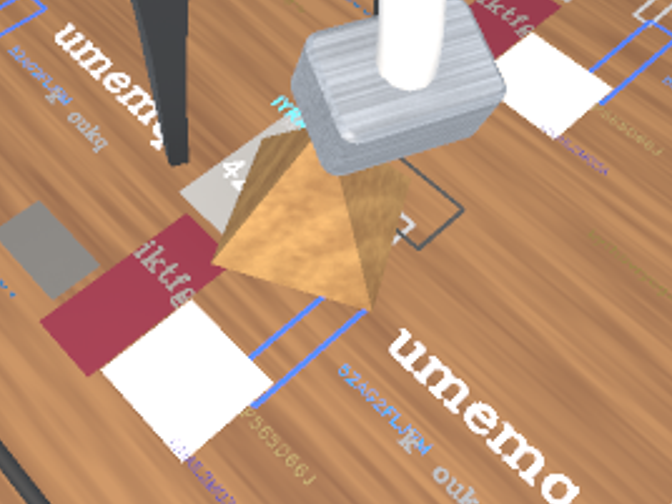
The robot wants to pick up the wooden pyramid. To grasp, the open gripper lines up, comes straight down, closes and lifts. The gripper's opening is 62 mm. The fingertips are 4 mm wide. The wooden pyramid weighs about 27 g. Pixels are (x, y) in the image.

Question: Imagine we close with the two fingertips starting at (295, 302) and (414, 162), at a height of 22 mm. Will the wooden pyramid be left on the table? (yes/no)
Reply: yes
